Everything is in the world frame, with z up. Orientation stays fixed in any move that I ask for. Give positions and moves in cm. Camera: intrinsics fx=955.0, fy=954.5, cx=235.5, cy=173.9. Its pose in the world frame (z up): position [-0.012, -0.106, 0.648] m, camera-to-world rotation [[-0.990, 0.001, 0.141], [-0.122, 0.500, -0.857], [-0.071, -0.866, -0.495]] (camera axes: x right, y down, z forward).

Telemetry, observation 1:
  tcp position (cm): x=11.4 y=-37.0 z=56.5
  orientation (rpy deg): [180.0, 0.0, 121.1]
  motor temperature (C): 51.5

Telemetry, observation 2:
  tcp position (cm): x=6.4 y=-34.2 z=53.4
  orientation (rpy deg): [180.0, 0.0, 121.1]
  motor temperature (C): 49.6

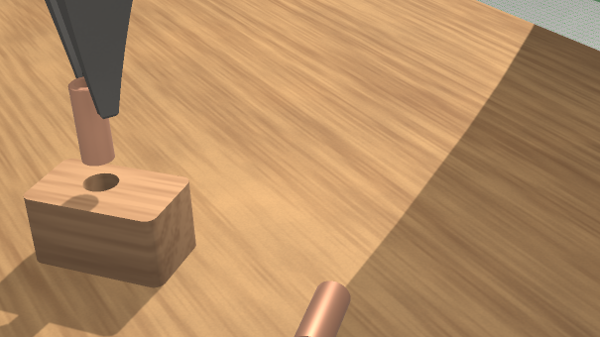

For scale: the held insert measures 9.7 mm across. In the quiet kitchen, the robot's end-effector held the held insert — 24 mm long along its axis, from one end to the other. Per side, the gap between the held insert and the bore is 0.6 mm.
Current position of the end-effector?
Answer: x=6.4 y=-34.2 z=53.4

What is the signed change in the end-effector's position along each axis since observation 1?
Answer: x=-5.0 y=2.8 z=-3.1
